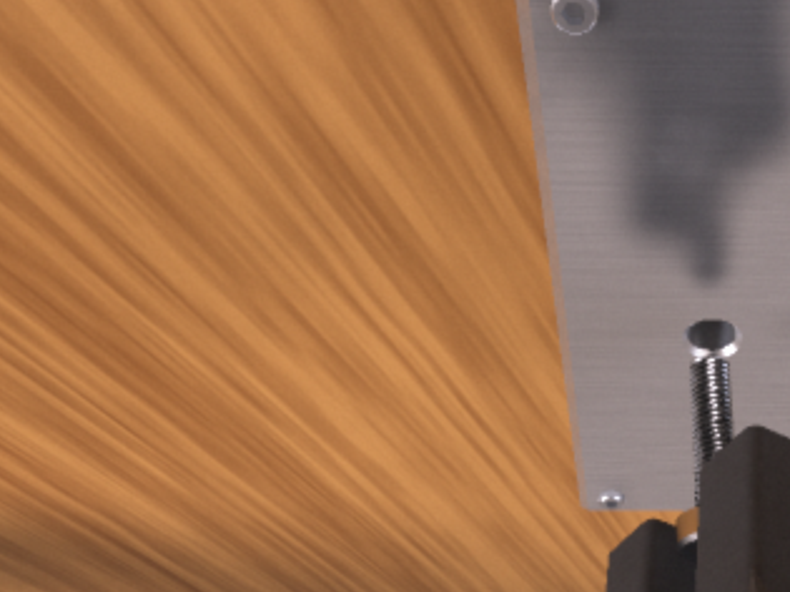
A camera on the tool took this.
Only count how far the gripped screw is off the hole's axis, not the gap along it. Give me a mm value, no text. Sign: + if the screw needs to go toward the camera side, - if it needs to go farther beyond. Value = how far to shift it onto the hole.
-4.2

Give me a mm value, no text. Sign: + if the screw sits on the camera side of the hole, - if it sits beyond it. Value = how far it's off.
4.2

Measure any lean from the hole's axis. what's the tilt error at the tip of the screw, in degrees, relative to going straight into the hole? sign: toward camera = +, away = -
+5.3°
